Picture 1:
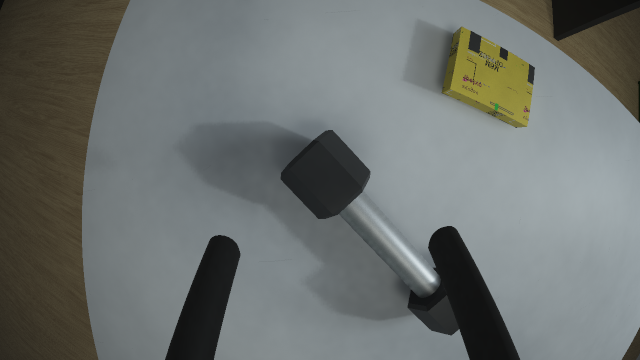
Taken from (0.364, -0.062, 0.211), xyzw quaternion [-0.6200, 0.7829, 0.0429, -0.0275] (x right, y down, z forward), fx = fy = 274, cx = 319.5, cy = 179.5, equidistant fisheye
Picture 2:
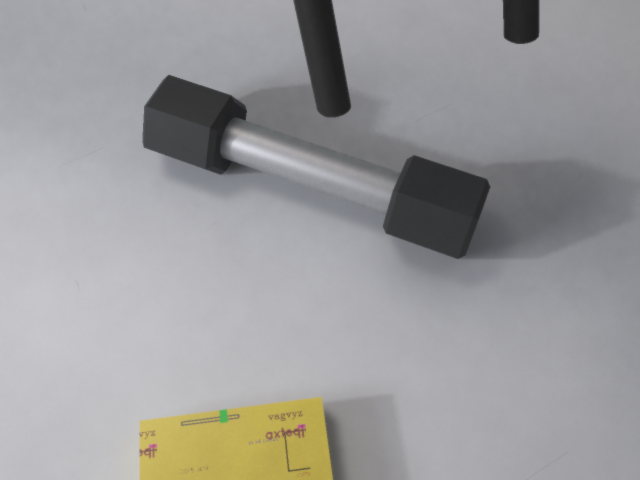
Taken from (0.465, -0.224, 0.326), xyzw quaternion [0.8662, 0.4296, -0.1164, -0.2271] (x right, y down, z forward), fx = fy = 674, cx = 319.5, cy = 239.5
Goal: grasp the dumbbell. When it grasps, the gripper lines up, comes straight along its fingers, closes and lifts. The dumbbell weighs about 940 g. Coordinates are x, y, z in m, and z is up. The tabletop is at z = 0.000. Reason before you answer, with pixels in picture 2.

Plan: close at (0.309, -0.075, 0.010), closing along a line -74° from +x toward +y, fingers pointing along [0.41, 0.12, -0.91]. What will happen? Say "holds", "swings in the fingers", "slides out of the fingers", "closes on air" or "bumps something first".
Open fingertips: (323, 237) and (407, 140)
Their height above the table: 0.010 m
Way in: clear.
The fingers overlap it by 0.030 m from their tips.
Width at the pads: 0.027 m
Once gripped, the pads press on it about 20° from head-on.
Weight: about 940 g
Center of mass: (311, 165)
That's more twist than the pads can resist.
Answer: swings in the fingers
